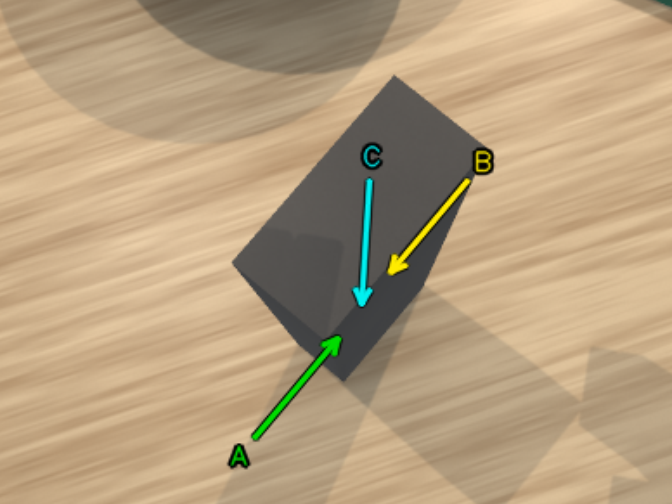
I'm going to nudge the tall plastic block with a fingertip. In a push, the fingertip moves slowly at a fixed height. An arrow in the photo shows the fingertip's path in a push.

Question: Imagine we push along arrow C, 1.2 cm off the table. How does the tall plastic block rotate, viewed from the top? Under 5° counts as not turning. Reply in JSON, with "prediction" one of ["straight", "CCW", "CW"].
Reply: {"prediction": "CW"}
